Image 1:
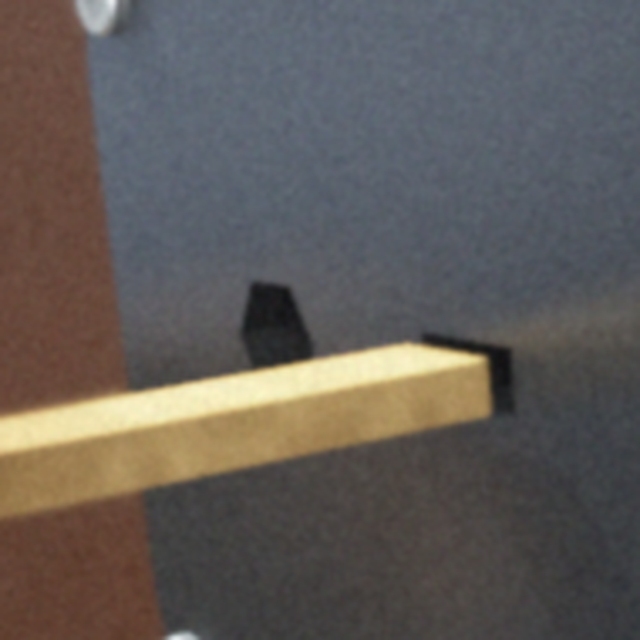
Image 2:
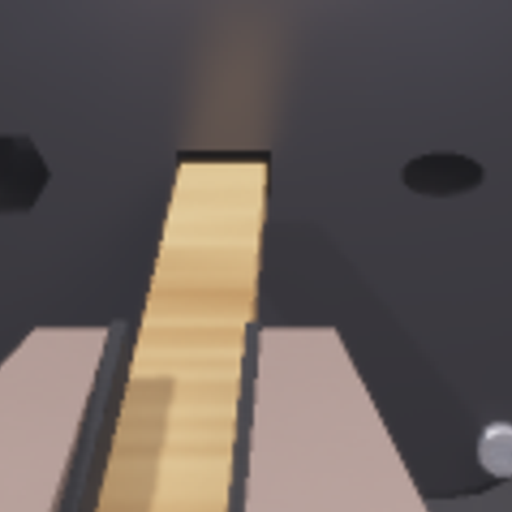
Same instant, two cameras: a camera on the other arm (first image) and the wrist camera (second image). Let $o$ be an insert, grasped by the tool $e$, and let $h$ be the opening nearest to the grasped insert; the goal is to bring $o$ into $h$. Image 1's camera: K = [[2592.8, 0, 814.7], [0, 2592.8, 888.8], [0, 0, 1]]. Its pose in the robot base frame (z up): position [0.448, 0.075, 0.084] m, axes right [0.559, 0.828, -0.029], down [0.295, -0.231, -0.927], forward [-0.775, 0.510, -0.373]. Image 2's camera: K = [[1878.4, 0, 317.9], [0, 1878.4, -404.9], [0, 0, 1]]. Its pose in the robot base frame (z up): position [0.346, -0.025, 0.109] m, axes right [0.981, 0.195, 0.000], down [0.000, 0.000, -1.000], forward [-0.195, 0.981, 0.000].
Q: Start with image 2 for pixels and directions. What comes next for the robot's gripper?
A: It's lined up and straight, so push it straight in.

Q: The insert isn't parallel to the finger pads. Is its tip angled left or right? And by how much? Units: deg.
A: 0 deg
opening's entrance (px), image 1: [467, 375]
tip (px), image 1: [448, 379]
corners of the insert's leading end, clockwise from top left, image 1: [407, 345], [486, 359], [490, 415], [411, 399]
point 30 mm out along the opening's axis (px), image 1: [30, 461]
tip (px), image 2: [223, 180]
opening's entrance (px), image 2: [224, 175]
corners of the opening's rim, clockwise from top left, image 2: [176, 151], [271, 151], [271, 199], [176, 199]
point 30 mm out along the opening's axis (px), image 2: [204, 293]
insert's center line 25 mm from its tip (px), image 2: [207, 277]
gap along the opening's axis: 1.5 mm
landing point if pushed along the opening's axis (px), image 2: [224, 175]
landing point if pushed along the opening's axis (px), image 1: [467, 376]

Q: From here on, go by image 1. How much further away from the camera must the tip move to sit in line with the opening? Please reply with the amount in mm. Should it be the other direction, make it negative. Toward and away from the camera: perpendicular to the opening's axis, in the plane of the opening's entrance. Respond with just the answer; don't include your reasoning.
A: 0.0

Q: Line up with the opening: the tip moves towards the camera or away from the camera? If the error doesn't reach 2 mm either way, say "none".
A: none
